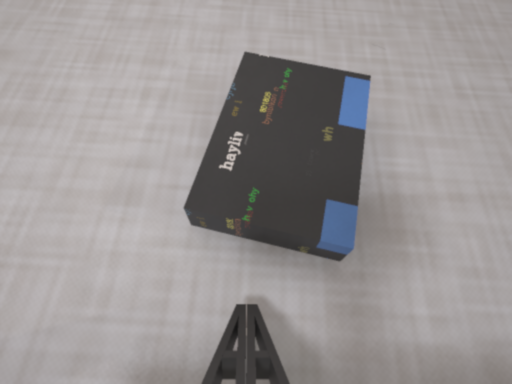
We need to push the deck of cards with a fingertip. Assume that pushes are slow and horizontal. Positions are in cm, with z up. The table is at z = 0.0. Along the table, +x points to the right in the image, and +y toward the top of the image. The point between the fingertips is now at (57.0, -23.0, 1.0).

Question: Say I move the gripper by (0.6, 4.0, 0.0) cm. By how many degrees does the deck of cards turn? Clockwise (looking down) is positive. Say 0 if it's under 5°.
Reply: 0
